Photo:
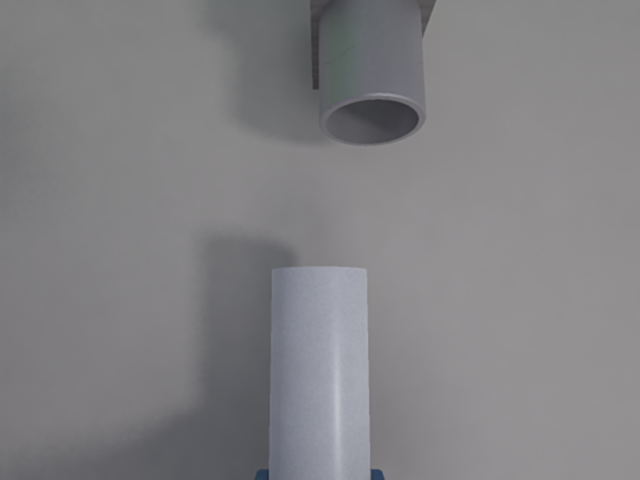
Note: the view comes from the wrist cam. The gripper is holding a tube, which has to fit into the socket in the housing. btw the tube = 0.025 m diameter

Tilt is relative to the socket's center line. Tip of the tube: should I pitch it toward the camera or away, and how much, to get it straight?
Away, 3°
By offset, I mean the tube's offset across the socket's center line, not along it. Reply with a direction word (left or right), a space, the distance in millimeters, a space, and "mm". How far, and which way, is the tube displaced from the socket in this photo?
left 14.6 mm
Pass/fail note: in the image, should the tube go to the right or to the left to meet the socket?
To the right
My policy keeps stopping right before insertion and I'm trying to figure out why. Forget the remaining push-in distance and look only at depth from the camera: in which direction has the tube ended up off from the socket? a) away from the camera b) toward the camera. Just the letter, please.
a
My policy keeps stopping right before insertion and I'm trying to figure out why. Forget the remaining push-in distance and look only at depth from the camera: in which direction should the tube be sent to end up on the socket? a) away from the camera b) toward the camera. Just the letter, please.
b
